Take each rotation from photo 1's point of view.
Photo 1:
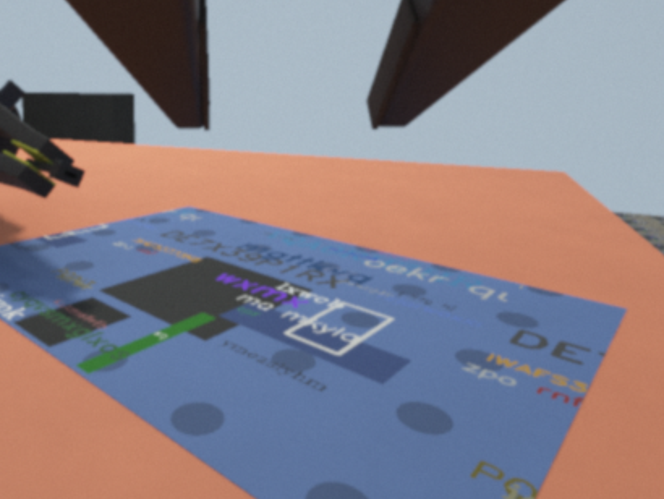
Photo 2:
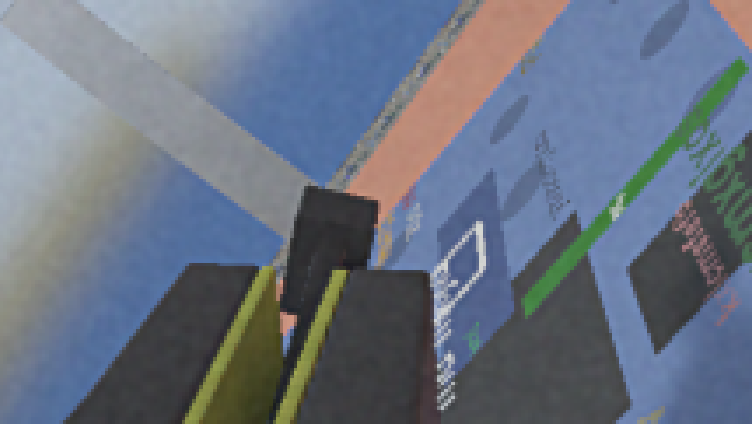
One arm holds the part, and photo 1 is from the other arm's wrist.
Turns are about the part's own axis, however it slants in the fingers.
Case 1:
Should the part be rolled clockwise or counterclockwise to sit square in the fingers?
clockwise
